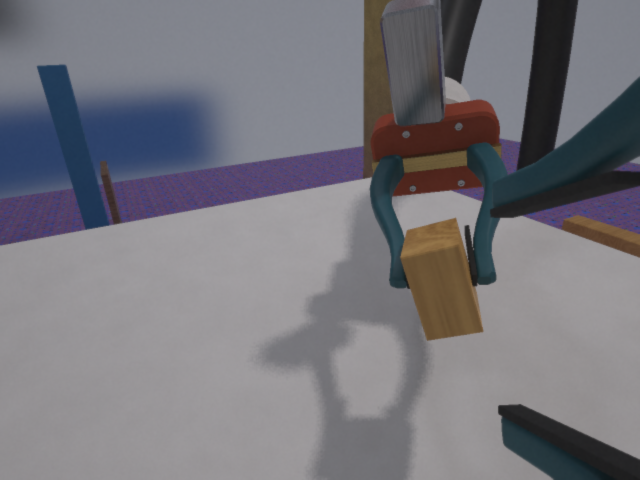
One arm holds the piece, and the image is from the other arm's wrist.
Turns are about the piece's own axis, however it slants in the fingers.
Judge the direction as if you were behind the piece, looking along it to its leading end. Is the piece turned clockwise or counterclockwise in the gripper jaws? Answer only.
clockwise
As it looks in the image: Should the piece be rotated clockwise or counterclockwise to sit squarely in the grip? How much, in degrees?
clockwise, 11 deg
